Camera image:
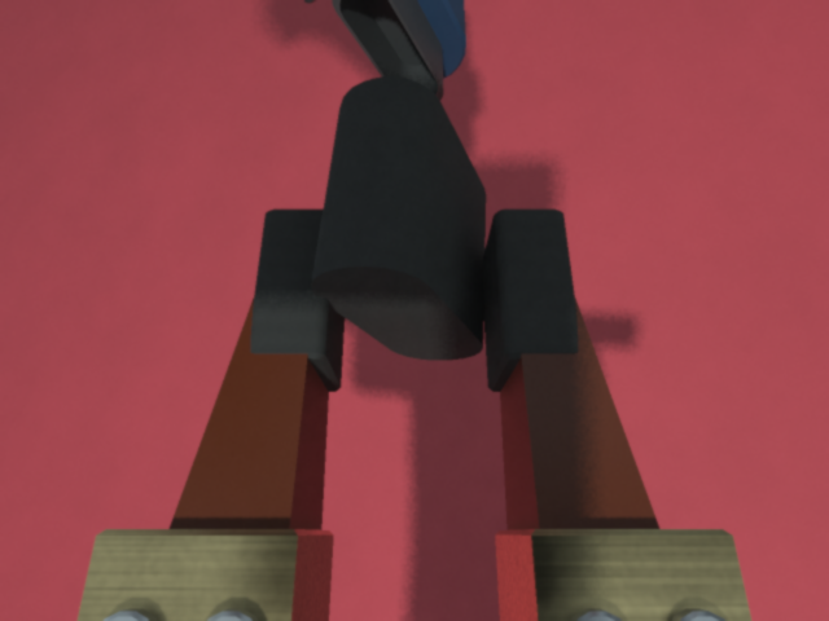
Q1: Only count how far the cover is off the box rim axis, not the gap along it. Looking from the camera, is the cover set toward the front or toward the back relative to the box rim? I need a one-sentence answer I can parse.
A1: It is set toward the back.
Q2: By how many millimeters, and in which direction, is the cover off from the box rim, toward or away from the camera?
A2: 4.2 mm away from the camera
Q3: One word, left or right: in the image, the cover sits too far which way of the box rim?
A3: right
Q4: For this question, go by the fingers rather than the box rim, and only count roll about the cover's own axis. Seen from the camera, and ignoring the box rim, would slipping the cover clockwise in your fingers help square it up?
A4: Yes
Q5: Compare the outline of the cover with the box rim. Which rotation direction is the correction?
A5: Counterclockwise
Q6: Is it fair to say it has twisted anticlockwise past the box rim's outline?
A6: No
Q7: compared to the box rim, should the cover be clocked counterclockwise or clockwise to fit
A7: counterclockwise
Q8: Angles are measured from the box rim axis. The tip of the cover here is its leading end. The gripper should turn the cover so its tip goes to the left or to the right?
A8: So the tip goes to the left.
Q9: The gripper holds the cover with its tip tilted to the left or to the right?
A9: The tip is tilted to the right.
